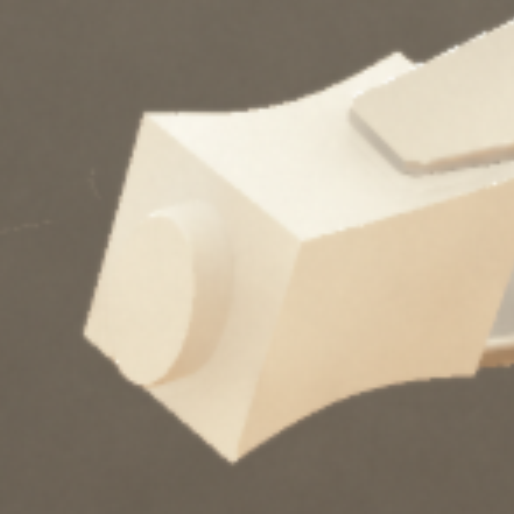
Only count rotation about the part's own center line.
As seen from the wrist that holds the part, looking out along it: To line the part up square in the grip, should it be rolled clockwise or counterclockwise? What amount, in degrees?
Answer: 5 deg counterclockwise
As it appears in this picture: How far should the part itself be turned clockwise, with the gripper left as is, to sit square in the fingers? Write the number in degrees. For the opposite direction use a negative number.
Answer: 5
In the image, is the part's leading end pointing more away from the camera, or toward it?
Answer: toward
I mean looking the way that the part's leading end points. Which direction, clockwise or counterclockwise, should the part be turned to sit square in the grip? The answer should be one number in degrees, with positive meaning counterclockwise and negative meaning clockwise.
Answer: 5
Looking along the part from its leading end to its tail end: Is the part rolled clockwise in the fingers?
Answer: no
